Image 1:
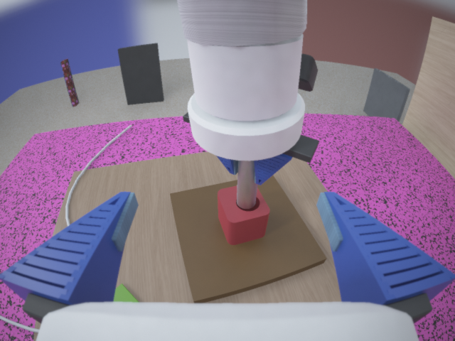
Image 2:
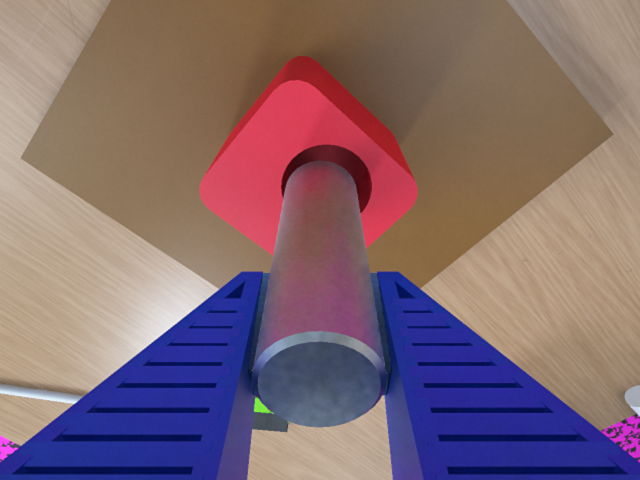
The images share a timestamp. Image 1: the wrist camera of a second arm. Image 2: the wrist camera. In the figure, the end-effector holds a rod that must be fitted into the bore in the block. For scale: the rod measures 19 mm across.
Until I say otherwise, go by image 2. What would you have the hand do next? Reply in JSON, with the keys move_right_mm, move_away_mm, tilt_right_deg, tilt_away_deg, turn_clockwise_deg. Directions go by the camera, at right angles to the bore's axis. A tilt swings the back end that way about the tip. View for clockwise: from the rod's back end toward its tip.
{"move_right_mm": 1.5, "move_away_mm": -1.3, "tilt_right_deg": 0, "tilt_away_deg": 0, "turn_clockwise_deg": 0}
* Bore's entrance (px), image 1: x=247, y=202
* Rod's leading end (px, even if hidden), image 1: x=246, y=202
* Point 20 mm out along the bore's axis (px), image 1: x=249, y=187
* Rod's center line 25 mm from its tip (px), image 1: x=247, y=184
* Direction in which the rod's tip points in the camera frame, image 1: [0.00, 0.76, 0.65]
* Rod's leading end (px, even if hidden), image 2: x=320, y=193
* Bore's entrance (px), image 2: x=326, y=188
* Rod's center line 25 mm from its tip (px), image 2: x=320, y=241
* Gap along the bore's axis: 0.2 mm
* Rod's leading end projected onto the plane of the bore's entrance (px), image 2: x=320, y=193
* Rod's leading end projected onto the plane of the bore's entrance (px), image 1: x=246, y=202
